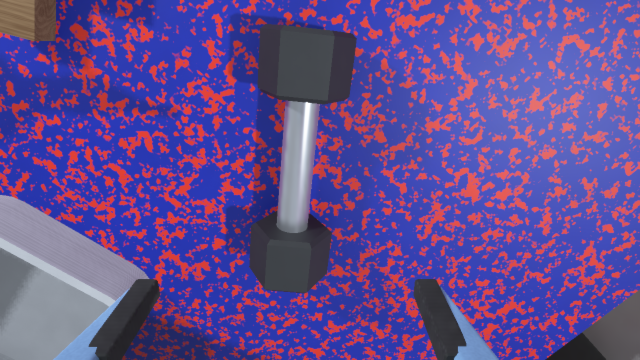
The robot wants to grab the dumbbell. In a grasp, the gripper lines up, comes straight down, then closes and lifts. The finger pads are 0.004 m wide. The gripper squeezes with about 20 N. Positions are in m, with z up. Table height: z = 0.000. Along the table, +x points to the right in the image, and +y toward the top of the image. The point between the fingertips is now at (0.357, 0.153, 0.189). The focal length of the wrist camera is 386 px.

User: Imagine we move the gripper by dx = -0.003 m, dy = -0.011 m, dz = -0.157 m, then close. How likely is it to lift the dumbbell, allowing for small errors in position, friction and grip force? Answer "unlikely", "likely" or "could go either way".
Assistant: could go either way

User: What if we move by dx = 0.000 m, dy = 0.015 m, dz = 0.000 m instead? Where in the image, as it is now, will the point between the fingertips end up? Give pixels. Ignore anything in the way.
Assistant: (285, 249)

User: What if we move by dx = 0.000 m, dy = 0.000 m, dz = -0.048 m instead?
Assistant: (294, 222)

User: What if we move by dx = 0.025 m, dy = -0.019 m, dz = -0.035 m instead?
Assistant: (350, 275)

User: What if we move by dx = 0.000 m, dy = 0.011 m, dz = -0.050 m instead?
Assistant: (294, 198)

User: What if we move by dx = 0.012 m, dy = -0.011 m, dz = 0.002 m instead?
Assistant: (321, 317)

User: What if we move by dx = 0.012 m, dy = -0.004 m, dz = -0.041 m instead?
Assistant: (321, 238)

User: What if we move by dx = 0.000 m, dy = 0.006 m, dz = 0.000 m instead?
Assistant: (286, 271)

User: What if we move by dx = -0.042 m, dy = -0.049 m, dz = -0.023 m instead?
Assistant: (198, 349)
